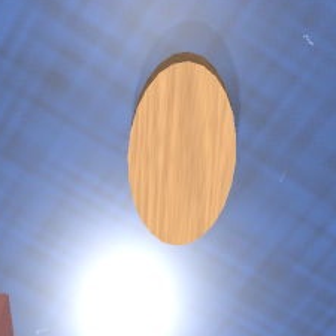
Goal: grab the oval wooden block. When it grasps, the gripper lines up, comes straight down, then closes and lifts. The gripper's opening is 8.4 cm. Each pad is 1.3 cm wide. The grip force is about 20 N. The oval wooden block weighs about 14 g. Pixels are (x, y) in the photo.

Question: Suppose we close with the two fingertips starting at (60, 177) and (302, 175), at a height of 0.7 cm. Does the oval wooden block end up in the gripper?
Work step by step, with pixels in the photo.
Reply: Way in: clear.
The fingers overlap it by 0.6 cm from their tips.
Width at the pads: 3.5 cm
Once gripped, the pads press on it about 5° from head-on.
Weight: about 14 g
Center of mass: (181, 152), 0.8 cm horizontally from the middle of where it's gripped
The pads can hold that.
Answer: Yes.
